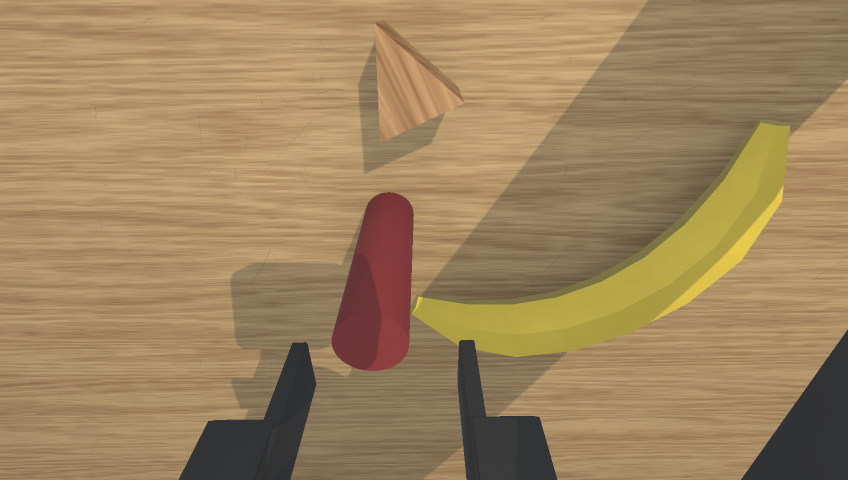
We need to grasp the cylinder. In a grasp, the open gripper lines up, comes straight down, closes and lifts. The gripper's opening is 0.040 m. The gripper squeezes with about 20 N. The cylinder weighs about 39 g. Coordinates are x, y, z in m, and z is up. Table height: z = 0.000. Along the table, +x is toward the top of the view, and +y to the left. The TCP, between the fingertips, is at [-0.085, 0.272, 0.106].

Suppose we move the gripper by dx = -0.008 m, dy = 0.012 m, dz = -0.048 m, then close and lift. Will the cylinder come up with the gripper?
Yes.

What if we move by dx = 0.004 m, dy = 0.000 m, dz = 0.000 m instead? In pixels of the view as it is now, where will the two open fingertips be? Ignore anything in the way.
[310, 350] and [458, 348]

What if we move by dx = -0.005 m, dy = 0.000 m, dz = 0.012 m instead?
[305, 409] and [460, 407]
